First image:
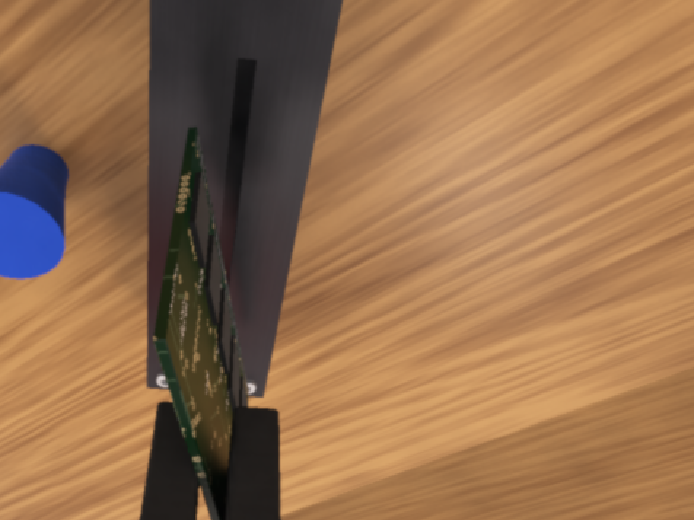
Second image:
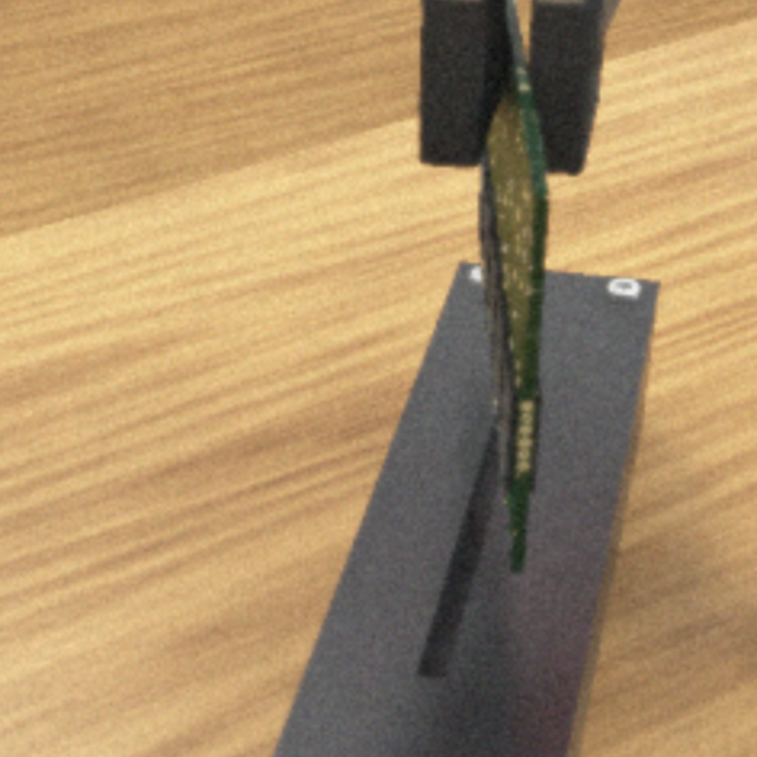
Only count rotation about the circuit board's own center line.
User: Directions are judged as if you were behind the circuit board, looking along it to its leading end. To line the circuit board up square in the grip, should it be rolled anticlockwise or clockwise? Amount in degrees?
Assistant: Clockwise, 11°
